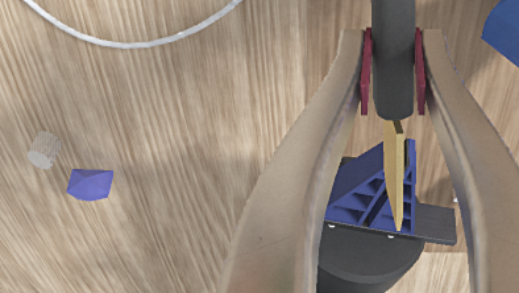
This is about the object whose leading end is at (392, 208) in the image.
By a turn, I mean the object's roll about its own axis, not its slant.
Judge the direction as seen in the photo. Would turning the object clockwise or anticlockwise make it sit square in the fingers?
Clockwise
